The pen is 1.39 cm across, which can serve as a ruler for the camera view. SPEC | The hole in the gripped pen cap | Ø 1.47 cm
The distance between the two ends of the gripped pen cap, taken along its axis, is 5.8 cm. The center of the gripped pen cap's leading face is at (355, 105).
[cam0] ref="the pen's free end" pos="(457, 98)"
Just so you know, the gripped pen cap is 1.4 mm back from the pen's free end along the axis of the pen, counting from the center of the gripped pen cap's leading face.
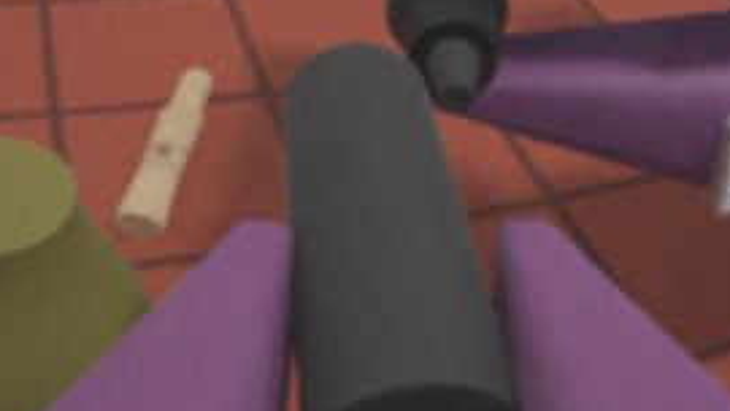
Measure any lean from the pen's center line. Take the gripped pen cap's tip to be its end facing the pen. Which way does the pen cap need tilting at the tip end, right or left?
Right
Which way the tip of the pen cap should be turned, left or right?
It should be turned to the right.
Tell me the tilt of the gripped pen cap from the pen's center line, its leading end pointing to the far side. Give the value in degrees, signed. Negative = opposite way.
1
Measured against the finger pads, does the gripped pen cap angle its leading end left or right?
Left
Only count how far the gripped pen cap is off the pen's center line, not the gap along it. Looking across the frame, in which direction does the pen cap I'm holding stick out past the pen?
To the left.
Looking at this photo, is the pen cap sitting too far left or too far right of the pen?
It's sitting too far left.
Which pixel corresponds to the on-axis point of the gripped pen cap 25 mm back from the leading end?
(375, 223)
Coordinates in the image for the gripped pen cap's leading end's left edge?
(283, 110)
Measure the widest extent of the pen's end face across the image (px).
33 px
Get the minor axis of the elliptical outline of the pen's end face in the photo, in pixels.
28 px
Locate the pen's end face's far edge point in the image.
(457, 112)
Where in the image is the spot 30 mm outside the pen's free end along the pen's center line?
(474, 248)
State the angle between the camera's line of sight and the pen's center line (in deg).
31°
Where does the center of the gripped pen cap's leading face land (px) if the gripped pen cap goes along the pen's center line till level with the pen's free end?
(356, 100)
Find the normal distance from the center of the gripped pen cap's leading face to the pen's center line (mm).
12.8 mm
